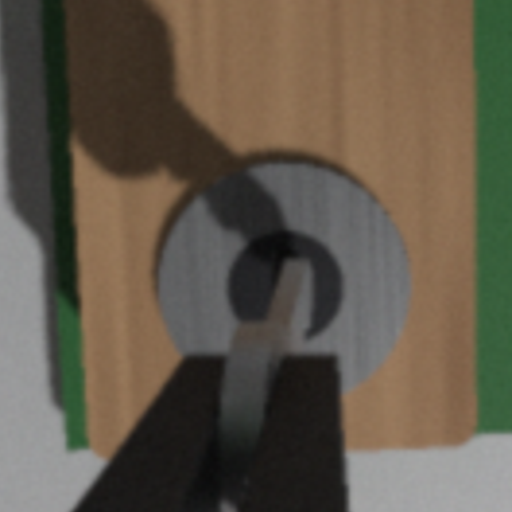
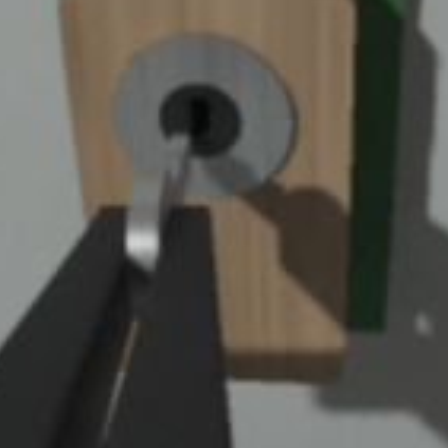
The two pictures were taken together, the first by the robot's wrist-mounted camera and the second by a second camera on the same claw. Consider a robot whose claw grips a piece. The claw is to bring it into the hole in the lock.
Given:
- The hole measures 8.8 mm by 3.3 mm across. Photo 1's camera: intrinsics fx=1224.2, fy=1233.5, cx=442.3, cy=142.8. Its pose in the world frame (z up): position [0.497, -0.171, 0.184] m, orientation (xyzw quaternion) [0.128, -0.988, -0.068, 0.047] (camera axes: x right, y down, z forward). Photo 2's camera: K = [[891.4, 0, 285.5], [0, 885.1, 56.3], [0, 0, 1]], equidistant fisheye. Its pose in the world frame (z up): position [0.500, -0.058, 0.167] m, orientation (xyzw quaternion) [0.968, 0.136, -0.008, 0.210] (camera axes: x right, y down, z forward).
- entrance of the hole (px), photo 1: [285, 287]
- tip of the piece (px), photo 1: [301, 283]
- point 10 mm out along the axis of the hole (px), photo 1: [281, 311]
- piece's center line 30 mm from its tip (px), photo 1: [266, 407]
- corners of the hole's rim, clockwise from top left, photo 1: [271, 252], [298, 251], [300, 322], [273, 323]
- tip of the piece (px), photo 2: [183, 144]
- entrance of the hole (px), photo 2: [200, 121]
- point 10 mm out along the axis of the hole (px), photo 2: [190, 151]
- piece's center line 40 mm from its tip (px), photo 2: [148, 265]
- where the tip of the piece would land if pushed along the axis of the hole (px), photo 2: [188, 130]
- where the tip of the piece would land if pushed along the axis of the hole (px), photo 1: [302, 273]

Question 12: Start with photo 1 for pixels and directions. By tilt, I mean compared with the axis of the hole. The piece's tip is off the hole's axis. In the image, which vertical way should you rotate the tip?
Down

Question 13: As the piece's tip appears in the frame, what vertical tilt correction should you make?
Tip tilted down

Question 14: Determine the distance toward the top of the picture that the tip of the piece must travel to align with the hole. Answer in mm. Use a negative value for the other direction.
-2

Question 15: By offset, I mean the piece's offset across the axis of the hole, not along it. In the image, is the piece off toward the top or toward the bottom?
Top

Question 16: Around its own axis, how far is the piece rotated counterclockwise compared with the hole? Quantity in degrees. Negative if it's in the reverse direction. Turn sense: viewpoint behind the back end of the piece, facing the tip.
0

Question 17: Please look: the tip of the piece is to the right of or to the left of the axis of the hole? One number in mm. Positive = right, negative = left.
2
